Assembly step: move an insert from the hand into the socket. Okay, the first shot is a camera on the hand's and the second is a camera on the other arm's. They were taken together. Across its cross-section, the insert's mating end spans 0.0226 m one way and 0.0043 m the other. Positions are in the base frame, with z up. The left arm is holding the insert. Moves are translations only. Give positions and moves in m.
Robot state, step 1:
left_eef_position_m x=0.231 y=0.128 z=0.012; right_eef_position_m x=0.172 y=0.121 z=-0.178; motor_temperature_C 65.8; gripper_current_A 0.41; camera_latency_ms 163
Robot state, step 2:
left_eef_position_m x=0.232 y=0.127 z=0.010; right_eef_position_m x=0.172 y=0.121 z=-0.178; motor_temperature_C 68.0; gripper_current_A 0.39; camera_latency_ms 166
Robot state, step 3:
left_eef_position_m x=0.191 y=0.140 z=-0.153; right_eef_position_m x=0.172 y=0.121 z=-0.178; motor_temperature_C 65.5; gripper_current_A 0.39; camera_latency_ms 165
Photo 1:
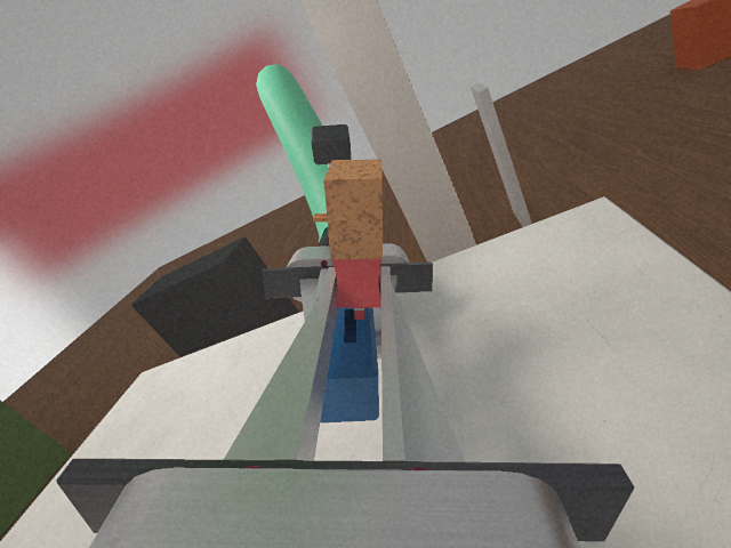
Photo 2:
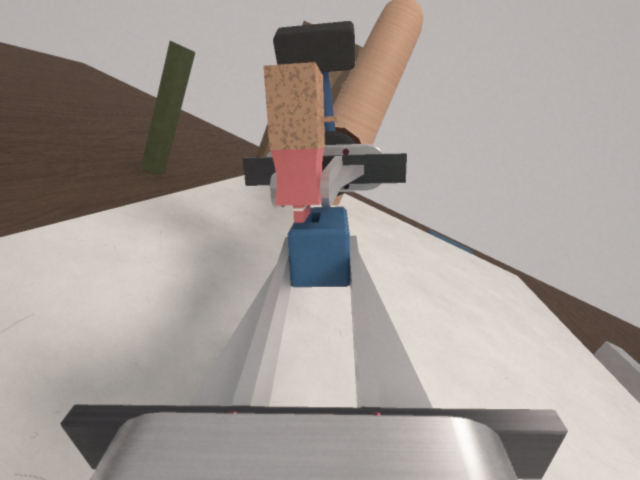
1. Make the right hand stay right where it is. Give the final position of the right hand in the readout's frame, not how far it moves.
x=0.172 y=0.121 z=-0.178
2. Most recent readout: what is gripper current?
0.39 A
